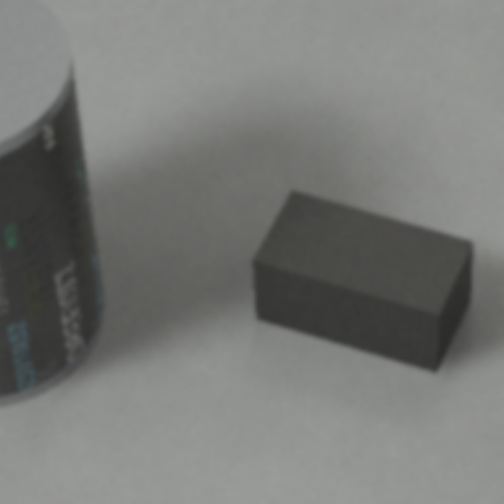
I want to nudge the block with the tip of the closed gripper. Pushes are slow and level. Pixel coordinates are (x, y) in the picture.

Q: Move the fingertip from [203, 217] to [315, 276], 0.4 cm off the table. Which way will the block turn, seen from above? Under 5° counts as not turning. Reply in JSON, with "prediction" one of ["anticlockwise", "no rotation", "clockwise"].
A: {"prediction": "no rotation"}
